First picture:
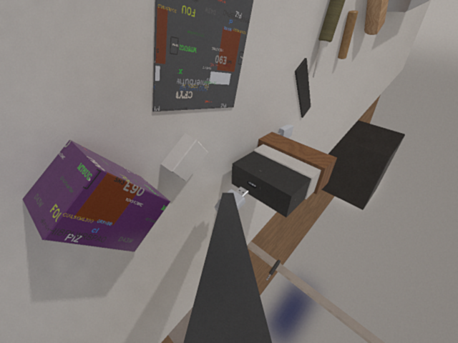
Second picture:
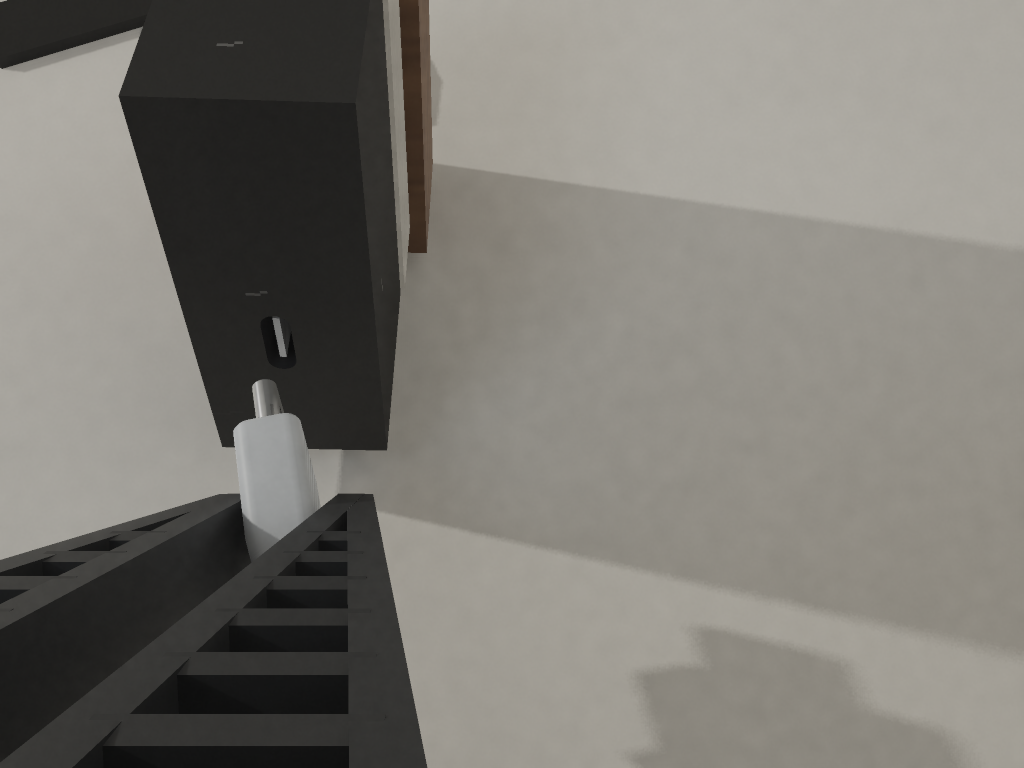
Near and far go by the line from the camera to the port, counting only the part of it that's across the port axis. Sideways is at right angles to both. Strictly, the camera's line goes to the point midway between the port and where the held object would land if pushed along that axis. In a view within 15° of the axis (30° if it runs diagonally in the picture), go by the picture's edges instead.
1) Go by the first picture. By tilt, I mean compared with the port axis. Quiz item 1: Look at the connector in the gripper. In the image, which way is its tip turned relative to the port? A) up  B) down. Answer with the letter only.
A
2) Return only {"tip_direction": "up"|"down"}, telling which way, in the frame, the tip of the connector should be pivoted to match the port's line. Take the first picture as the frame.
{"tip_direction": "down"}
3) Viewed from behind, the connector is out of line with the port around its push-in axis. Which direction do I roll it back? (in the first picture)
Clockwise
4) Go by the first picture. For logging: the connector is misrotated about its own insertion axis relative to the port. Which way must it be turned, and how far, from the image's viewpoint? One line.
clockwise 2 degrees
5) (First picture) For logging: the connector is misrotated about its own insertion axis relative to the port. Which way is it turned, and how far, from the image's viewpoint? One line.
counterclockwise 2 degrees
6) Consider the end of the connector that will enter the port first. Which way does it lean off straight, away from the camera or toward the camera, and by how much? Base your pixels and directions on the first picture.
Toward the camera, 12°
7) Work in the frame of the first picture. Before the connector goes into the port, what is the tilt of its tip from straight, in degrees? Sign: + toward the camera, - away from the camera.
+12°
